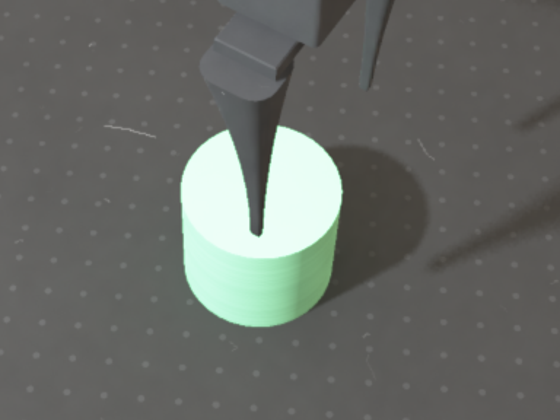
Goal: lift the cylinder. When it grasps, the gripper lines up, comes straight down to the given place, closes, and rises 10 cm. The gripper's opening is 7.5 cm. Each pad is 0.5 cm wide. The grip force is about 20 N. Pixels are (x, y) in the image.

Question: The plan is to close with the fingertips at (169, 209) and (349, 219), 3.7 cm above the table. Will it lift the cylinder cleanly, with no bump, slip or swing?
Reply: Yes.
